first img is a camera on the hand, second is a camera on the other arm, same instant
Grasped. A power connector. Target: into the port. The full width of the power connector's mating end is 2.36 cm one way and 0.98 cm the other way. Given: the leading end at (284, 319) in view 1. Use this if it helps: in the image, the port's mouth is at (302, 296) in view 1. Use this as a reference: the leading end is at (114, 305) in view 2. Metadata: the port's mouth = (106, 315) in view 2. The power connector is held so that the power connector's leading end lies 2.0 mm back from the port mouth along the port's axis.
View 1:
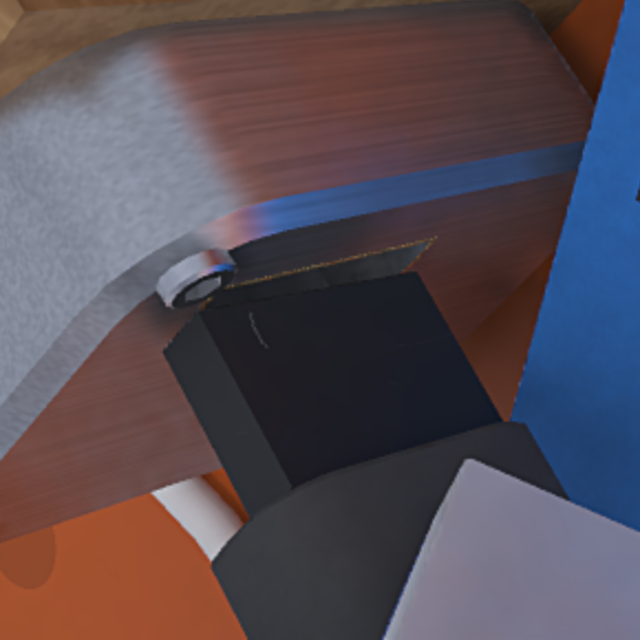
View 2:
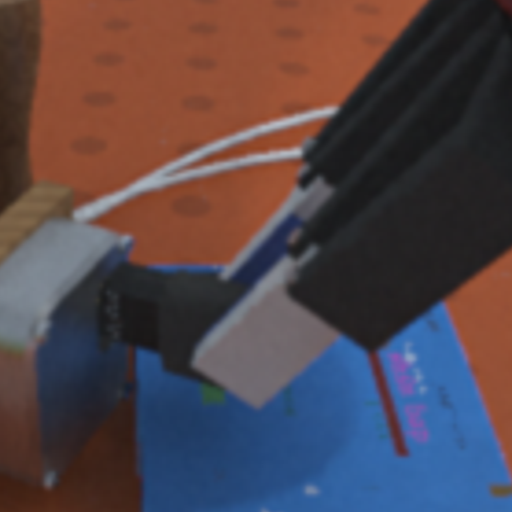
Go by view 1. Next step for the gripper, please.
Tilt the power connector's rear end 2 degrees right, pivoting on its leading end. Shift the power connector 2.3 mm right and 3.1 mm farther from the camera. Then slide it straight in.
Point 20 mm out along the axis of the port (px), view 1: (416, 484)
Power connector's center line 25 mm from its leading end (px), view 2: (198, 327)
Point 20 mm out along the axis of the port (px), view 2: (172, 336)
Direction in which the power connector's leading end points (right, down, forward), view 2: [-0.87, -0.29, 0.39]
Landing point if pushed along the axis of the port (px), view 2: (108, 303)
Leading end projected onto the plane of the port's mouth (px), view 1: (272, 300)

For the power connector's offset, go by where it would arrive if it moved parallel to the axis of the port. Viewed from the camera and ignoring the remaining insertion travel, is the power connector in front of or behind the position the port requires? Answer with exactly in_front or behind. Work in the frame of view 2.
in_front
